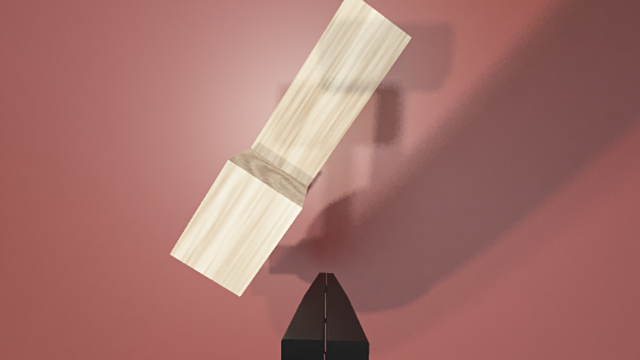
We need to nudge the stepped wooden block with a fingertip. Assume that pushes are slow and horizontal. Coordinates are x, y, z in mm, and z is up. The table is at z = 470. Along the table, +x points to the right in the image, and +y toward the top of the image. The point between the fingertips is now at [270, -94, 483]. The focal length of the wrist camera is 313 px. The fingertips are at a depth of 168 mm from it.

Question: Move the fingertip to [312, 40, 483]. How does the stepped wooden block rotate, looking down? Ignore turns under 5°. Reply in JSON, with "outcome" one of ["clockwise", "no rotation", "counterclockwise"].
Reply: {"outcome": "no rotation"}

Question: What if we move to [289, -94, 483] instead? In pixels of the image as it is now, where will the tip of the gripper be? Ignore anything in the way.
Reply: [360, 280]
